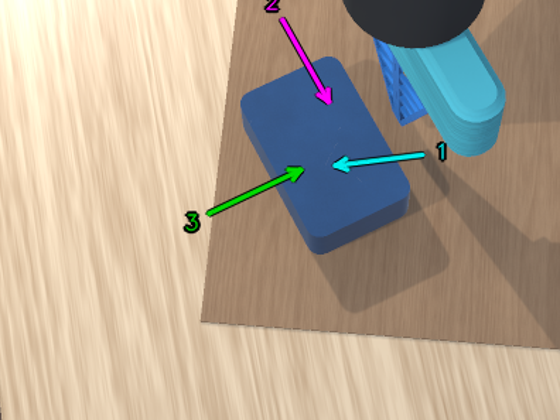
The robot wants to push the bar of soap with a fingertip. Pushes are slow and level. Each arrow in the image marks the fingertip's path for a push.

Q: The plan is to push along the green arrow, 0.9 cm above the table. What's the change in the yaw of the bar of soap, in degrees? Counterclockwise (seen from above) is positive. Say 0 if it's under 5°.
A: 0
